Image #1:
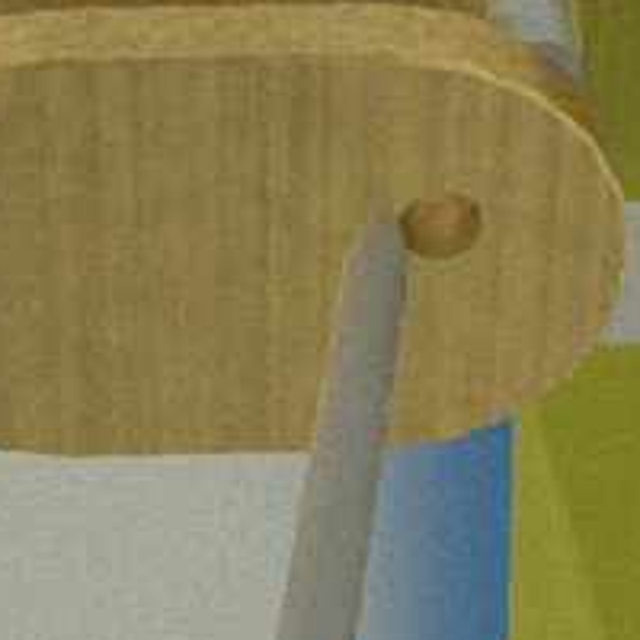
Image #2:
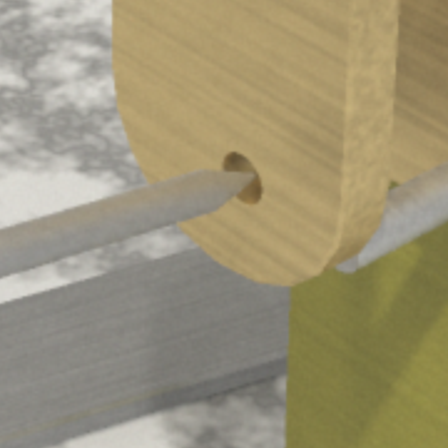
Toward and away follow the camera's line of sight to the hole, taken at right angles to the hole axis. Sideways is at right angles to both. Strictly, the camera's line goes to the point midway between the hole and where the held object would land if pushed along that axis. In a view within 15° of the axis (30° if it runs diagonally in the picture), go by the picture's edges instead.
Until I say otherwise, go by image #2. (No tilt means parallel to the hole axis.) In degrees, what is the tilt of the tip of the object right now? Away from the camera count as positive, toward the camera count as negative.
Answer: +7.2°
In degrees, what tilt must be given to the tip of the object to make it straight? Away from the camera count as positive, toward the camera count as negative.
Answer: -7.2°
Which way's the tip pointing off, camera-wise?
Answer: Away from the camera.
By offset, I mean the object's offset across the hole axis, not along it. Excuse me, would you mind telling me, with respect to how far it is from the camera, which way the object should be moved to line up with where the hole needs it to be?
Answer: Farther from the camera
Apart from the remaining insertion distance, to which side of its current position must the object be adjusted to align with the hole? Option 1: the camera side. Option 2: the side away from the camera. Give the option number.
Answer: 2
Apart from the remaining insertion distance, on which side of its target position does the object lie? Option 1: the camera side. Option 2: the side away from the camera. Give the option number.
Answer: 1
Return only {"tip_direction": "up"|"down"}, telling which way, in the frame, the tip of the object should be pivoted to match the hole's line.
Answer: {"tip_direction": "up"}
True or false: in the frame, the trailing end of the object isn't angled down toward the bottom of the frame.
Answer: True
